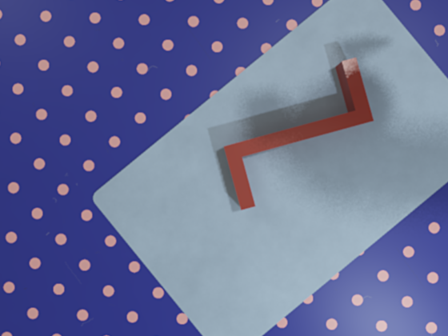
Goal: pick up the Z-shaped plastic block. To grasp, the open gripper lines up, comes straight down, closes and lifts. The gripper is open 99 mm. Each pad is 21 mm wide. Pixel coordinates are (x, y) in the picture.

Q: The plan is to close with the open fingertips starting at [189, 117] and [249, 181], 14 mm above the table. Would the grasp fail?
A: Yes
